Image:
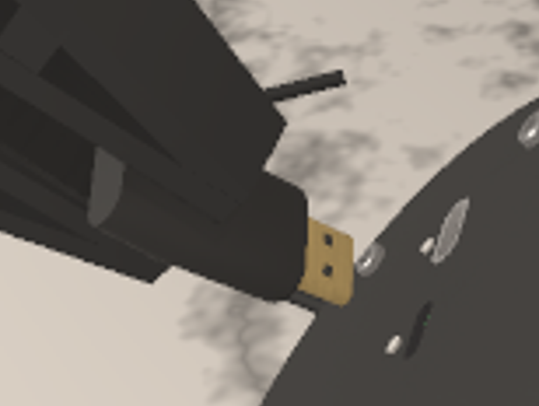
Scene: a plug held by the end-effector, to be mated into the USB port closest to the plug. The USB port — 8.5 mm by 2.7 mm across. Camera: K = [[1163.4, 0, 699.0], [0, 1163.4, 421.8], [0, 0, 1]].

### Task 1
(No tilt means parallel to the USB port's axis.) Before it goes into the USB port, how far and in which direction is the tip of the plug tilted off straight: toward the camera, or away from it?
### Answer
17° away from the camera

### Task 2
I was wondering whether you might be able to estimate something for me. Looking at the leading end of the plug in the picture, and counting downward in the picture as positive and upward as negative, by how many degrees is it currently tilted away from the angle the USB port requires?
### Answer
-11°

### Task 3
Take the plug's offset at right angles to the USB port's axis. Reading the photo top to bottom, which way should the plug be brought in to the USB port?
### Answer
Toward the bottom

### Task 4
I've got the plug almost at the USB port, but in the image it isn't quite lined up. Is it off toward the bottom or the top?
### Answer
top
